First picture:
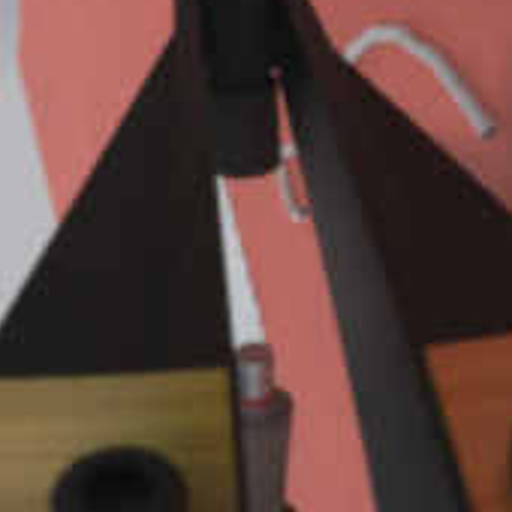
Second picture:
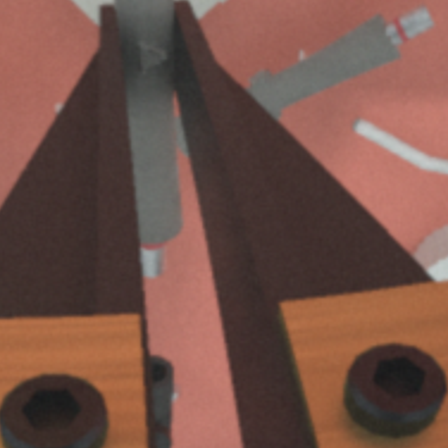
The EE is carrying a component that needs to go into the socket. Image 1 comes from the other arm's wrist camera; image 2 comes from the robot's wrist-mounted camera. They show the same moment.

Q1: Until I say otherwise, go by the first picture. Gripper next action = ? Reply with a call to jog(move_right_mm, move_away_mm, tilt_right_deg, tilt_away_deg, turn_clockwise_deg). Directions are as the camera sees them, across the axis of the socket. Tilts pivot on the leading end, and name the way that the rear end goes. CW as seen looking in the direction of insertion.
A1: jog(0.1, 0.0, 0, 0, 0)
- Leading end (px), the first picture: (253, 352)
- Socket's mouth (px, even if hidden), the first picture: (245, 163)
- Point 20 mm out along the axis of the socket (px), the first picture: (252, 313)
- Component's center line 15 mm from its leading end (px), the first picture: (257, 441)
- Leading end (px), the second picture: (151, 267)
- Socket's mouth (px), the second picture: (151, 371)
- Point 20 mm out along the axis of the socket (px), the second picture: (151, 293)
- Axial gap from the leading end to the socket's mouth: 25.8 mm
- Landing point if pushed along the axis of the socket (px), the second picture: (151, 372)
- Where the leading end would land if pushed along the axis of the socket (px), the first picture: (244, 163)
